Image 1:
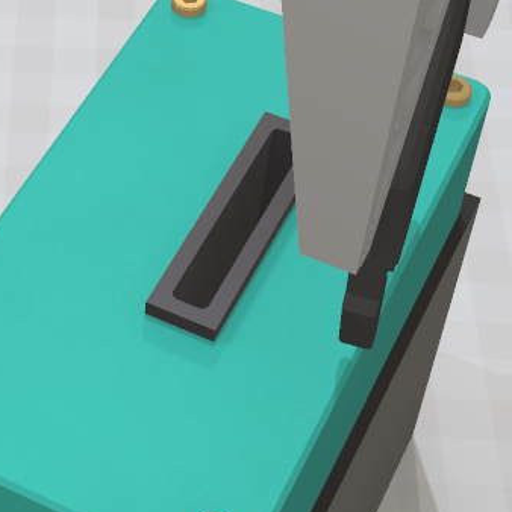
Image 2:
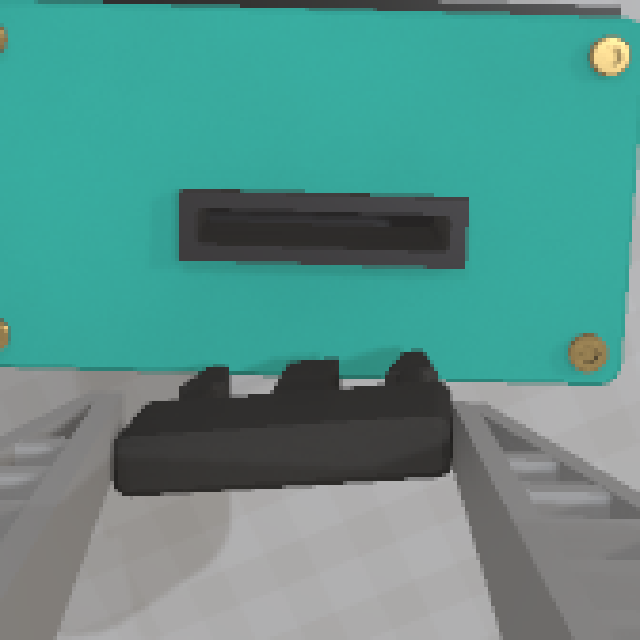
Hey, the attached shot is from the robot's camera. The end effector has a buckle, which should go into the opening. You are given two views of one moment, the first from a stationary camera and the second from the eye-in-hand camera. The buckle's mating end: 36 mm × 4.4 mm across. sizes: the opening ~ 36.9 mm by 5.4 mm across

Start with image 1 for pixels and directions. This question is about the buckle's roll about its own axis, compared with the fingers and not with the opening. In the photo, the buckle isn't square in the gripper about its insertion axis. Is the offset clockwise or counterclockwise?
Counterclockwise

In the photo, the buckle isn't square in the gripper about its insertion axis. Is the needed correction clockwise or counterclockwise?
Clockwise

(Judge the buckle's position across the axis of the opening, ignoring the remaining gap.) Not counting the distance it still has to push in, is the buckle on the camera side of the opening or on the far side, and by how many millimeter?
On the camera side, 5.5 mm.

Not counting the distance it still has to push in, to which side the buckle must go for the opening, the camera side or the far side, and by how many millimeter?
To the far side, 5.5 mm.

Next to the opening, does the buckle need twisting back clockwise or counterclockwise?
clockwise

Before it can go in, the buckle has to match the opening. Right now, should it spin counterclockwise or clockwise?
clockwise

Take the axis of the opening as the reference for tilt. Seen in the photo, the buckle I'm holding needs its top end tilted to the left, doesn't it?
No

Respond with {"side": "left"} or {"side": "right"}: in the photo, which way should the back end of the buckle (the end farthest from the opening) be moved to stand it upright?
{"side": "right"}

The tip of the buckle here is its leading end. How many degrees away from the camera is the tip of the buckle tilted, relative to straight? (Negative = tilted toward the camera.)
7°

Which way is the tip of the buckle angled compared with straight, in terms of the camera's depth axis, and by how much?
Away from the camera, 7°

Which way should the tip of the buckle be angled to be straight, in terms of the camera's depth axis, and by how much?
Toward the camera, 7°

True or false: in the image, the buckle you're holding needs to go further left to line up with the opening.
True

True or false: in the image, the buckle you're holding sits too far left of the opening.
False
